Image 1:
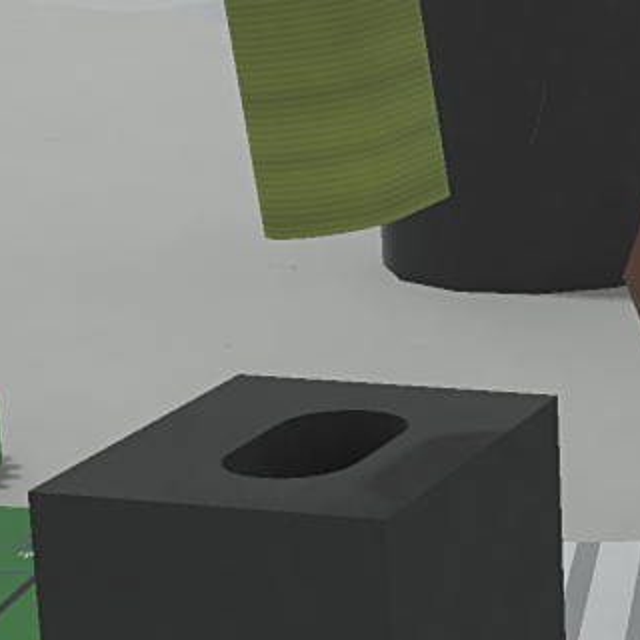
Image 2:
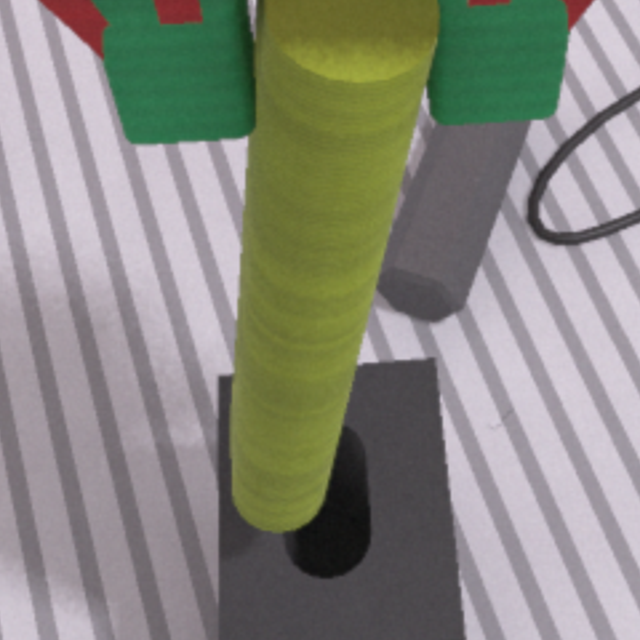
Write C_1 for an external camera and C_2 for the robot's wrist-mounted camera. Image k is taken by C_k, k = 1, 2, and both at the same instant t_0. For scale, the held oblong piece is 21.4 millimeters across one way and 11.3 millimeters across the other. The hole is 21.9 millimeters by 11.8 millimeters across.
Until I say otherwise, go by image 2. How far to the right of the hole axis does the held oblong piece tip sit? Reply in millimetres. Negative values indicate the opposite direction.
-4.9

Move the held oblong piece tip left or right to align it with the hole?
Right

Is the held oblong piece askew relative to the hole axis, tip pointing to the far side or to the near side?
Far side

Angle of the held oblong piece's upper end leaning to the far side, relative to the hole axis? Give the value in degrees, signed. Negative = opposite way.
-2

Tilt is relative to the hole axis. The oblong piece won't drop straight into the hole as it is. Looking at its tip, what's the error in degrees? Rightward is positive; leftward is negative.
-7°

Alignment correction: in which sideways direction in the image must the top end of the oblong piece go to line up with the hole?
Left

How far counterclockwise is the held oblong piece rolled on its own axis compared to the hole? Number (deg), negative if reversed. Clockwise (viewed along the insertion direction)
0
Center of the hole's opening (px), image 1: [316, 443]
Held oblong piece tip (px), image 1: [358, 214]
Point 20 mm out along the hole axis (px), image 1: [303, 212]
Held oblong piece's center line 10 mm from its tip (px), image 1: [339, 95]
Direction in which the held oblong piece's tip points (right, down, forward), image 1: [0.13, 0.96, 0.25]
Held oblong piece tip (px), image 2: [277, 444]
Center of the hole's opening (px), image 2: [325, 496]
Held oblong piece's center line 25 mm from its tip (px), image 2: [290, 359]
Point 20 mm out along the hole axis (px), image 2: [317, 440]
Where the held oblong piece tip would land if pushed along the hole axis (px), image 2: [289, 500]
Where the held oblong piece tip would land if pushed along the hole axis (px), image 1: [370, 446]
